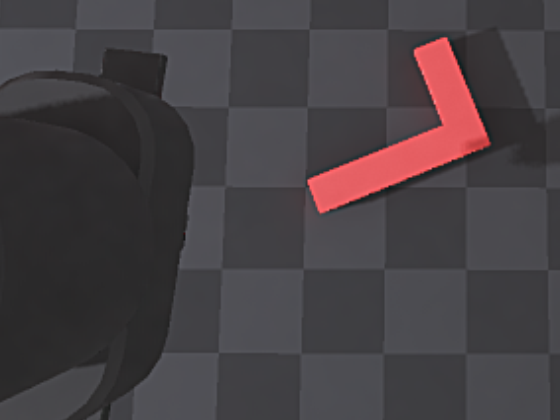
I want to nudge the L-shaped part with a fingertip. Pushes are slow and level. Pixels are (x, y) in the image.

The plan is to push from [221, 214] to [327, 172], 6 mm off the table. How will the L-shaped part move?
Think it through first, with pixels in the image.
In the image, it goes mostly right.
The center of mass is at [414, 137].
The push's line passes through the center of mass.
Pushing right, through the center of mass, slides it with almost no turn.
Answer: It slides along with almost no turn.
